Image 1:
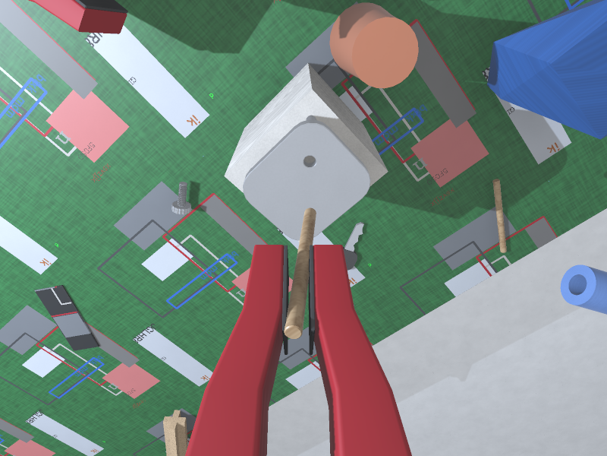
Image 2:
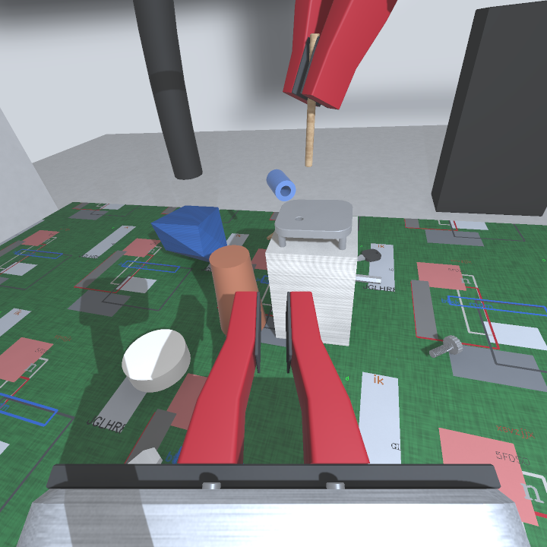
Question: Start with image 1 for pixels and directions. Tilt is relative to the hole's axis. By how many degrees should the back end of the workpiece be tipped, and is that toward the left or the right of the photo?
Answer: 5°, toward the right.

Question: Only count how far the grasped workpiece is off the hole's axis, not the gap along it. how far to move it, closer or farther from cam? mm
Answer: closer, 8.6 mm

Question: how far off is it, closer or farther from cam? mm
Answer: farther, 8.6 mm

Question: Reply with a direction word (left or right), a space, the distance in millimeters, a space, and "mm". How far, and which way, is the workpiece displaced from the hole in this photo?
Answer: left 1.1 mm

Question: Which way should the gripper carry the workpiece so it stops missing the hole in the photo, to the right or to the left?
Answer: It should carry it to the right.

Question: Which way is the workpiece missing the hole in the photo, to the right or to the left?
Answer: It's missing it to the left.
